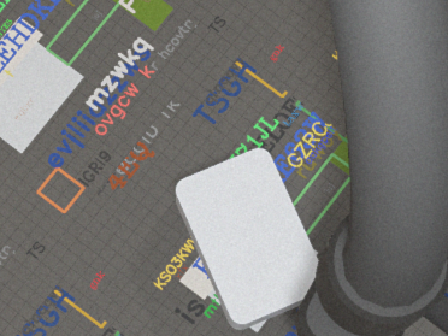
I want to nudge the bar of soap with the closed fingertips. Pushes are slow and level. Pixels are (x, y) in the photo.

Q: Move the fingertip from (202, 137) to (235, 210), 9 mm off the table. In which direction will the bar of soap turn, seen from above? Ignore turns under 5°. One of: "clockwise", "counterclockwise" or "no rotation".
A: no rotation
